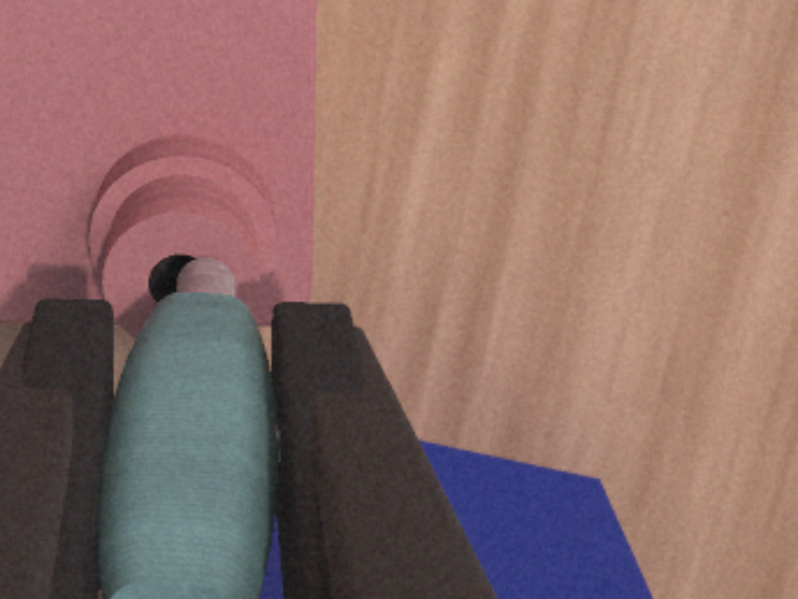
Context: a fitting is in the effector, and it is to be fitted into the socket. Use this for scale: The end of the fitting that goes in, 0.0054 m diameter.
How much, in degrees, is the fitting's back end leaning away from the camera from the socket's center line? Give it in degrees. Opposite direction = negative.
0

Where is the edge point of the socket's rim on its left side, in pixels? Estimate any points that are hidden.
[148, 282]

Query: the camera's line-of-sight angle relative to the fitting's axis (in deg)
34°

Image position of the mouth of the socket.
[181, 283]

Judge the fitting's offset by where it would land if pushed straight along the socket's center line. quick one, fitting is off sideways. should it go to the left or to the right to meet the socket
to the left

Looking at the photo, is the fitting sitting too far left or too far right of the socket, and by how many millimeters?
Too far right, 2.4 mm

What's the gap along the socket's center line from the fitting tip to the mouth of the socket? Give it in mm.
1.1 mm

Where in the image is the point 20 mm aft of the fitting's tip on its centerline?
[191, 442]

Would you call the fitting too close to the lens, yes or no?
Yes

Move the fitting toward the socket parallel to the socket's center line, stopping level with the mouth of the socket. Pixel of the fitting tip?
[206, 275]

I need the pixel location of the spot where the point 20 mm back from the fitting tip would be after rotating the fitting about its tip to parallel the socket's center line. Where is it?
[205, 443]

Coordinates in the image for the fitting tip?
[206, 282]

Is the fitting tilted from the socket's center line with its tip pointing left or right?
Right

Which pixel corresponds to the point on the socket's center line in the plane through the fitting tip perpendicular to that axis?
[180, 290]

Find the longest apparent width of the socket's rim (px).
65 px

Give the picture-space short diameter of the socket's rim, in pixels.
58 px
